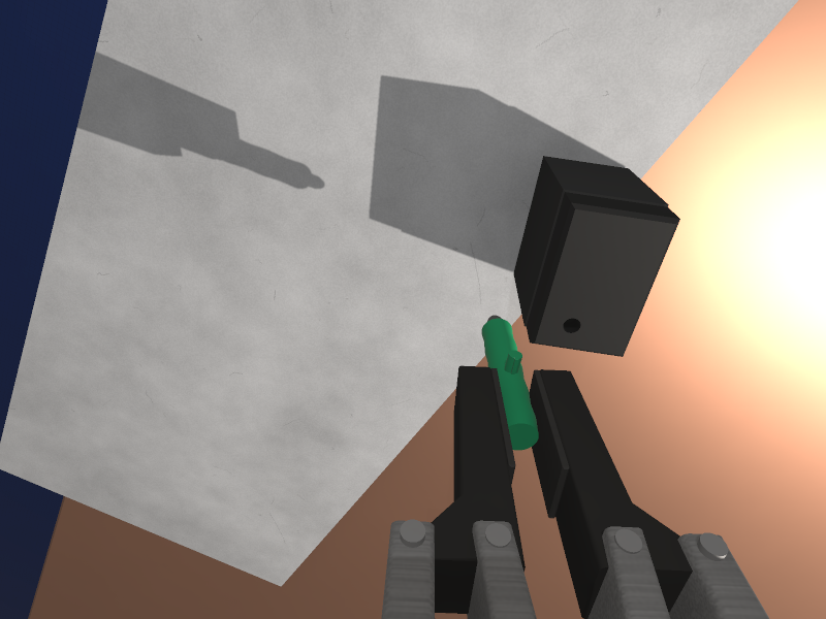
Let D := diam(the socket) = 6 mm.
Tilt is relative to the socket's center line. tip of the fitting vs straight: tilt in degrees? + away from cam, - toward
-2.0°
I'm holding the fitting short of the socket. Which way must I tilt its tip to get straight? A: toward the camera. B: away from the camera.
B
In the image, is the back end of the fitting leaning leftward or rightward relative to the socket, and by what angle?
Rightward, 2.9°
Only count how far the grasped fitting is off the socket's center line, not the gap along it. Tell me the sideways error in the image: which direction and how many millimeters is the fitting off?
Left, 25 mm
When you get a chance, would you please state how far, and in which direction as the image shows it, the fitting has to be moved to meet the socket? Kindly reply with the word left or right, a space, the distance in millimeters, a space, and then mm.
right 25 mm
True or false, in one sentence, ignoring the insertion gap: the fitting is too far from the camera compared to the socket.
False, it is not too far from the camera.
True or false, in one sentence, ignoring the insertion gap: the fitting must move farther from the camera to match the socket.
True, it must move farther from the camera.
